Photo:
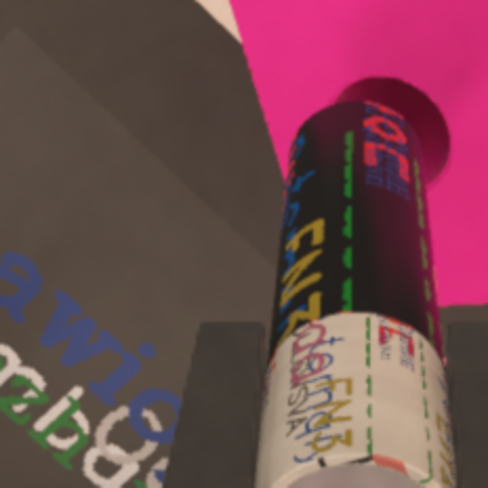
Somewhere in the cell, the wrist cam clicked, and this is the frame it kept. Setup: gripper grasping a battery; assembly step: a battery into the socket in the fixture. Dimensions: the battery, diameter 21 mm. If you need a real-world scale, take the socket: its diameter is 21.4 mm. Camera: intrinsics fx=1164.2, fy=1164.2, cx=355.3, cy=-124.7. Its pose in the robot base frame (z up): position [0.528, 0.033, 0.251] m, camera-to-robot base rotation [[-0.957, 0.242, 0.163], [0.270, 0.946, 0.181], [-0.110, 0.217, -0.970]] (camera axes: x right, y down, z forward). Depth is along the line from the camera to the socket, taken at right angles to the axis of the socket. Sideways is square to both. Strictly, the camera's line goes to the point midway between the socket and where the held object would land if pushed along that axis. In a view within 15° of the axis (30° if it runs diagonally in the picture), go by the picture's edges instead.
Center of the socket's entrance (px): (387, 137)
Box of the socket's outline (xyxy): [327, 78, 448, 194]
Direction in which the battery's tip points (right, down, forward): [0.00, -0.31, 0.95]
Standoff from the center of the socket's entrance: 13.9 mm
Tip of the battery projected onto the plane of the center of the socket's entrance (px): (382, 118)
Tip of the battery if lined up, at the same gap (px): (361, 179)
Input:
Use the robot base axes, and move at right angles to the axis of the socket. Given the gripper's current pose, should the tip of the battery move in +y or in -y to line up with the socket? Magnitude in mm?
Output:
+y, 3.4 mm
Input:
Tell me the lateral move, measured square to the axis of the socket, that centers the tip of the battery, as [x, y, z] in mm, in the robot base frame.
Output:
[0.1, 3.4, 0.0]
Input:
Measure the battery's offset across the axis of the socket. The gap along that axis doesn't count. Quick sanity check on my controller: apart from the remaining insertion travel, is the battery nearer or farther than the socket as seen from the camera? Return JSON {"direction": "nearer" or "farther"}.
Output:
{"direction": "nearer"}
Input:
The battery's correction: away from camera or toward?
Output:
Away from the camera.
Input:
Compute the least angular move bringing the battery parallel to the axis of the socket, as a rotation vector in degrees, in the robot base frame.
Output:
[7, 17, -1]
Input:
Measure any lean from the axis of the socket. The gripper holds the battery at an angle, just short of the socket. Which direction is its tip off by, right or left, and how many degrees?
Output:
Left, 17 degrees
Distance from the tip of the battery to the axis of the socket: 3.4 mm
